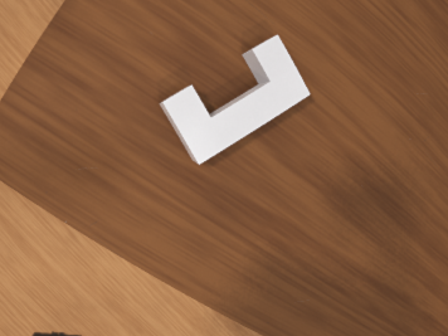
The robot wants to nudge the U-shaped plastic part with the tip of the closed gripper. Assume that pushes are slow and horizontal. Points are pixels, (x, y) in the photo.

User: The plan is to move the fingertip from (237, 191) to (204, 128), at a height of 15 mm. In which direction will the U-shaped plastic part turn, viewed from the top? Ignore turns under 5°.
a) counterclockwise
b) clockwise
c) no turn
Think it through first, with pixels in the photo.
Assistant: In the photo, it goes mostly up.
The center of mass is at (238, 103).
The push's line passes left of the center of mass.
Pushing up, left of the center of mass, turns it clockwise.
Answer: b
